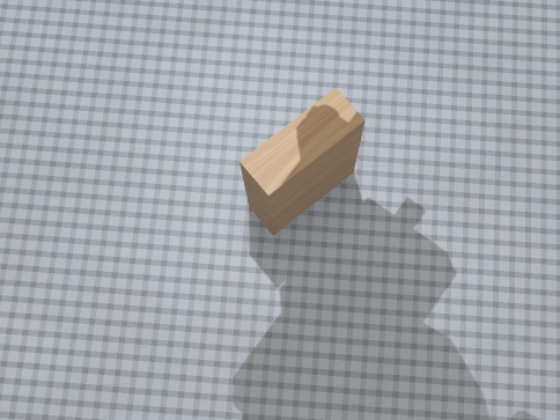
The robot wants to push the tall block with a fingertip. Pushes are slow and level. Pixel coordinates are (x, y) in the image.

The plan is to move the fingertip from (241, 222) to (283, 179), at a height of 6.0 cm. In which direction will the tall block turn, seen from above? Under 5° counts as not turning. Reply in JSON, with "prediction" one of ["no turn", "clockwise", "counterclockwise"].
{"prediction": "no turn"}
